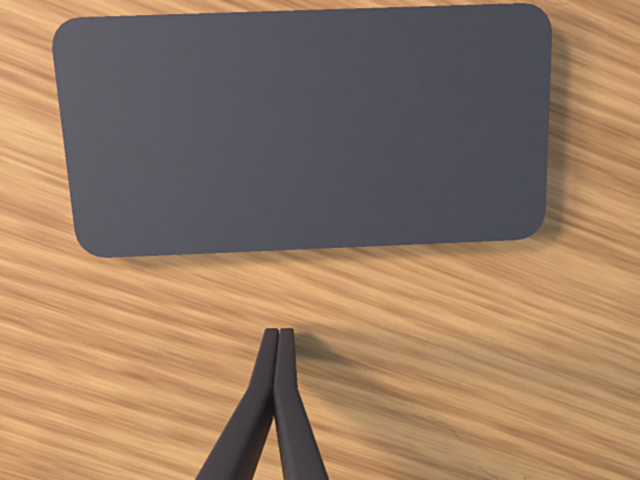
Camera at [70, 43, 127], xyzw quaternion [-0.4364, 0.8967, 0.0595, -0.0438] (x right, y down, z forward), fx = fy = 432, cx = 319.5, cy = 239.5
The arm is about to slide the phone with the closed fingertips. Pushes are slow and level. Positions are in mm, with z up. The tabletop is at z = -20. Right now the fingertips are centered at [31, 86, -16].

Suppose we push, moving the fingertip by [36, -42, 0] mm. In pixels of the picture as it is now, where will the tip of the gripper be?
[309, 186]

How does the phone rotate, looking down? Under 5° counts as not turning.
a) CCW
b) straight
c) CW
b

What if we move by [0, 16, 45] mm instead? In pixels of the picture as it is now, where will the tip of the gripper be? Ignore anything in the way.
[215, 454]
